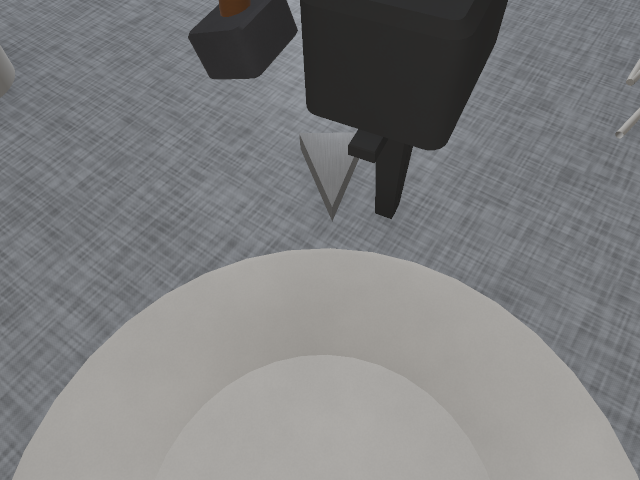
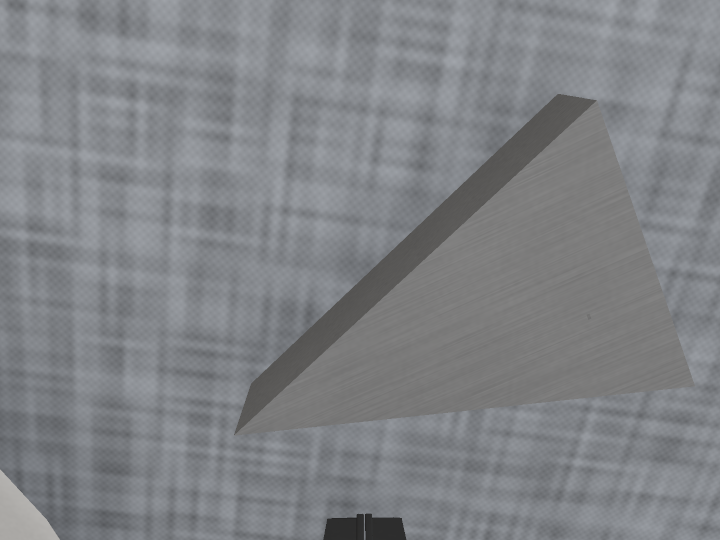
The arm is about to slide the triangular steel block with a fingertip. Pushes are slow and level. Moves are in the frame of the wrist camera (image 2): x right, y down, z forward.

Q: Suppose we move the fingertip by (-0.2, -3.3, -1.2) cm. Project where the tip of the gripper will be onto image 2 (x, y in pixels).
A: (348, 345)

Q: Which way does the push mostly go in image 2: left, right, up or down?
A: up

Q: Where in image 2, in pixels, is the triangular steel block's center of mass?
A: (489, 299)

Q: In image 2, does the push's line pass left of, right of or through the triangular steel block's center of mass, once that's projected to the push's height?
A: Left of it

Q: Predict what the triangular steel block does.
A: It slides, and turns clockwise by about 20° (seen from above).

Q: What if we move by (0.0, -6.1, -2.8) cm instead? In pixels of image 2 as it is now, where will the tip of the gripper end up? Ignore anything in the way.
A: (366, 112)

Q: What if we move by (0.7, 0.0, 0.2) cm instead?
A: (408, 531)

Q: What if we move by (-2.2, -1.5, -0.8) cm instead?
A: (221, 457)
